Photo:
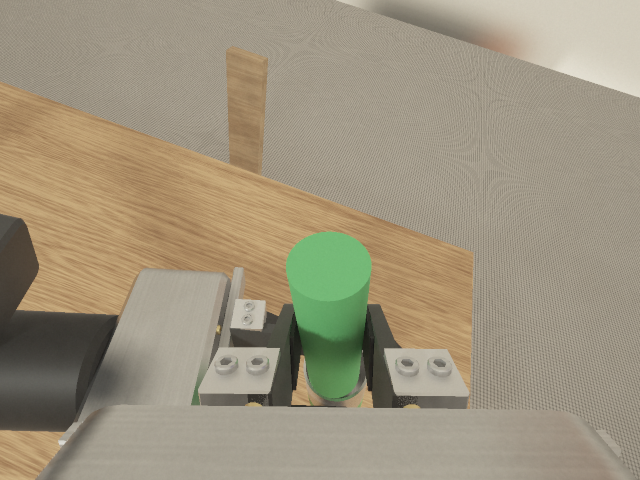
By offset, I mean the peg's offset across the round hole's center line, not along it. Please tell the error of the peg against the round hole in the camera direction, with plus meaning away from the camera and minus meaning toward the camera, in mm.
-2.6 mm
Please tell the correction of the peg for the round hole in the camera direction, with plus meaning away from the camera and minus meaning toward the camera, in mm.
+2.6 mm
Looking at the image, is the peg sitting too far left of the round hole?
Yes
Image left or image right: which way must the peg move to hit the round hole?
Image right
